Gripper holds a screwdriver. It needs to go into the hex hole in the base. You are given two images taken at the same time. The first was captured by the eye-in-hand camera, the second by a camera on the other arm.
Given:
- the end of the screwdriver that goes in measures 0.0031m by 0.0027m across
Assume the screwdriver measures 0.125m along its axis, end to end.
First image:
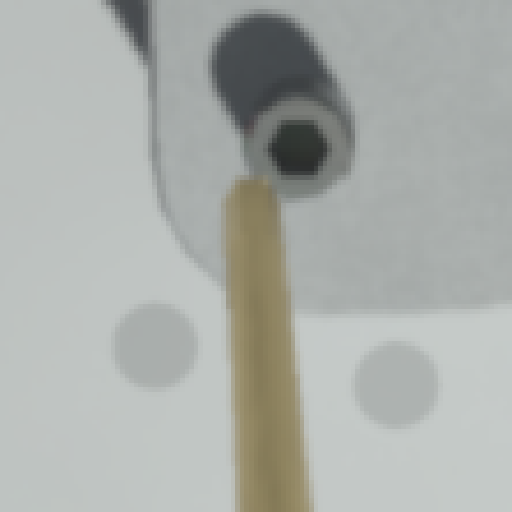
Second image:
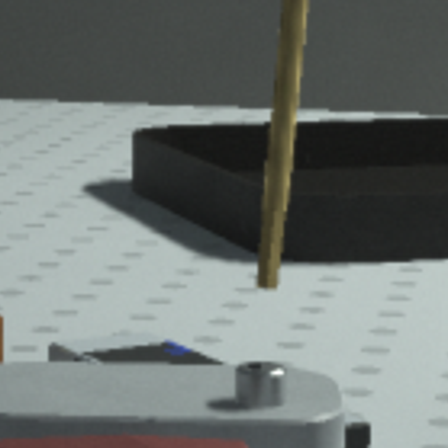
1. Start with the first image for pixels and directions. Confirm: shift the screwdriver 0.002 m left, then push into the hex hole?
Not yet. That move goes the wrong way. Tilt the screwdriver's back end 4° left and 4° up in the image, pivoting on its tip. Move the screwdriver 0.002 m right. Then slide it straight in.
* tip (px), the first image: (251, 200)
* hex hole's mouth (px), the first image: (298, 149)
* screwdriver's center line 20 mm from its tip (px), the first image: (261, 330)
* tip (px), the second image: (266, 288)
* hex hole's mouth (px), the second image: (260, 366)
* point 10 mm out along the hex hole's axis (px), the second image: (263, 291)
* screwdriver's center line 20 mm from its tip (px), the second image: (282, 129)
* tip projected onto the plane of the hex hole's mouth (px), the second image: (263, 370)
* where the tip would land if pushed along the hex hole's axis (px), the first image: (261, 154)
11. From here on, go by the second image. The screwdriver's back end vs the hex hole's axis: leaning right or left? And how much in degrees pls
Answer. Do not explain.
3° right
